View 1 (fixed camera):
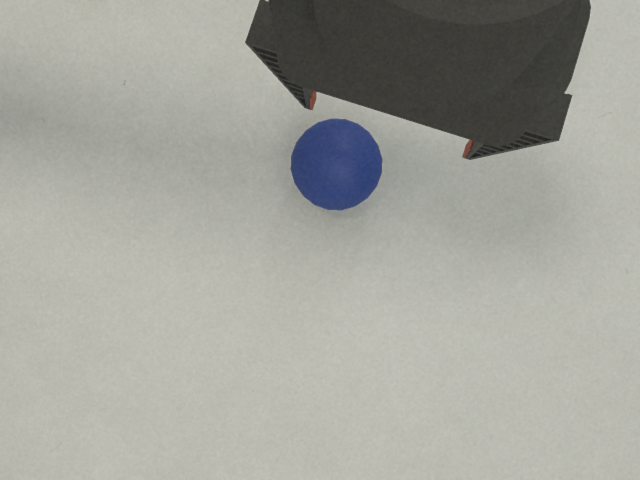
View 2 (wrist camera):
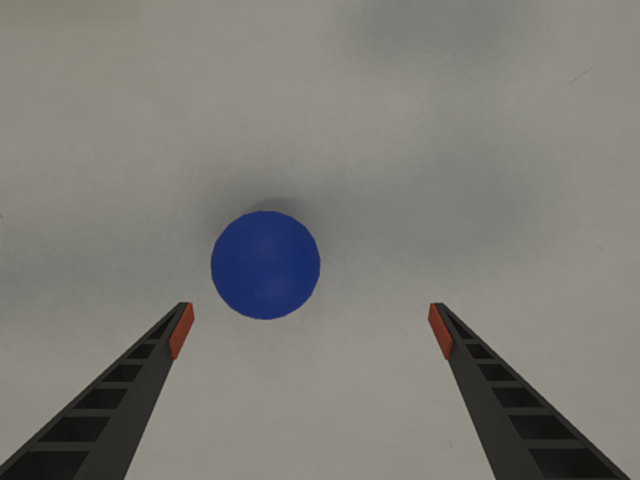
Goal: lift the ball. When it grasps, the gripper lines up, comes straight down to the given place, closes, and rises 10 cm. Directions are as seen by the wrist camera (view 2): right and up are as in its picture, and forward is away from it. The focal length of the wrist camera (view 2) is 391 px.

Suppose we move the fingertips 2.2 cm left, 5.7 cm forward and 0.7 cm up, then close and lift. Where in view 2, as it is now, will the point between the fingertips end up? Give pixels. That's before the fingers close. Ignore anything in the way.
(267, 273)

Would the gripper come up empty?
No

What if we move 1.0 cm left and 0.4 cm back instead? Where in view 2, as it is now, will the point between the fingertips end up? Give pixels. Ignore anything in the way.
(278, 312)

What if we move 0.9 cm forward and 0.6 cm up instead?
(312, 288)

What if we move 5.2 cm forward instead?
(314, 290)
